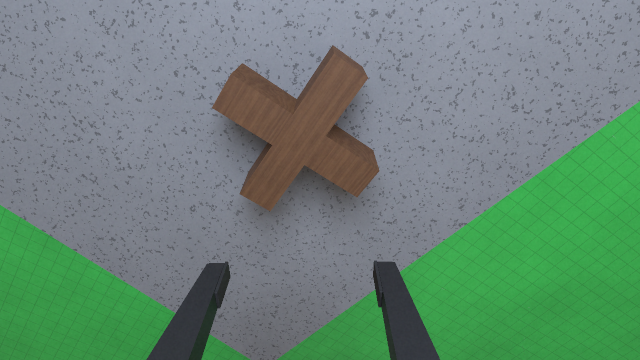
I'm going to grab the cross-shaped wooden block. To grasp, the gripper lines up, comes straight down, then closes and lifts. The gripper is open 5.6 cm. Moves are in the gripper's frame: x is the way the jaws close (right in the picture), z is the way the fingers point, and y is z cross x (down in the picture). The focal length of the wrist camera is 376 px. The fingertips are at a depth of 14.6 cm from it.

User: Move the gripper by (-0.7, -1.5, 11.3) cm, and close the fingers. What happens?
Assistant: It's held firmly, and lifts cleanly.

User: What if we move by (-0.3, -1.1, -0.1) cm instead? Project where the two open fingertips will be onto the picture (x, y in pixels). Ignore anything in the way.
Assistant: (217, 248) and (366, 247)

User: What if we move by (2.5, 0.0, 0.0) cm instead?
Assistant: (293, 268) and (437, 267)

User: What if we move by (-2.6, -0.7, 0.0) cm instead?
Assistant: (158, 254) and (304, 253)

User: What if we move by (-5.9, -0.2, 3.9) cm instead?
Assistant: (125, 211) and (241, 210)
